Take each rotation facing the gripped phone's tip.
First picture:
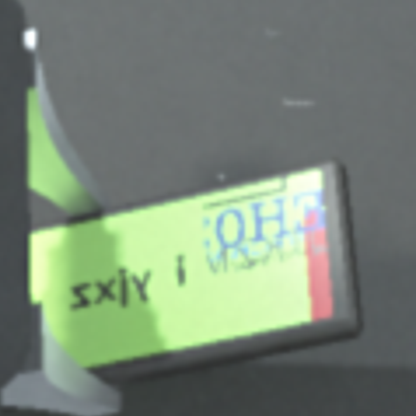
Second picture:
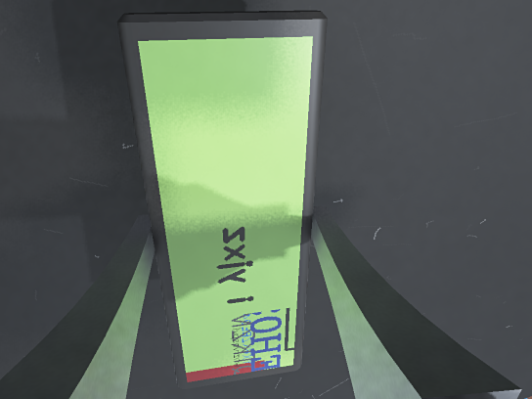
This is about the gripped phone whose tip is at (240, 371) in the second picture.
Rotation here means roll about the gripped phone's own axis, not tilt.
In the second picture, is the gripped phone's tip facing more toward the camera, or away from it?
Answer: Away
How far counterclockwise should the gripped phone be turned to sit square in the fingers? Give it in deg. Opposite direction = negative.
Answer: 5
